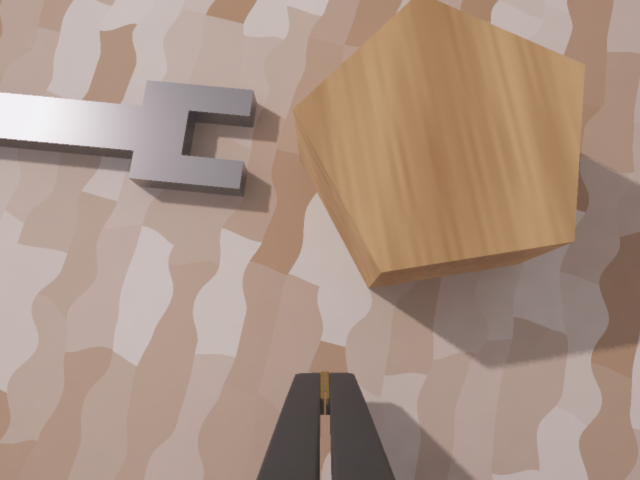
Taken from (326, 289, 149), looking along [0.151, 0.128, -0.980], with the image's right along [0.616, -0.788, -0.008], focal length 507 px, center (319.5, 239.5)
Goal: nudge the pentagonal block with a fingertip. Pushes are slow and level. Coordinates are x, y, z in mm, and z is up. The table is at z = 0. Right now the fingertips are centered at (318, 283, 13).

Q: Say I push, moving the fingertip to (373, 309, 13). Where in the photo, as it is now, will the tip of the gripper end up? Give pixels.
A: (372, 163)

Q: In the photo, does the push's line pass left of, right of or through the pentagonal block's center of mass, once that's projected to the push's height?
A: Left of it

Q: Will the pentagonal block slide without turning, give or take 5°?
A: No.

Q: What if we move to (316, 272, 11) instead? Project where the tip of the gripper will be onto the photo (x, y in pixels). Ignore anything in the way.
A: (353, 411)
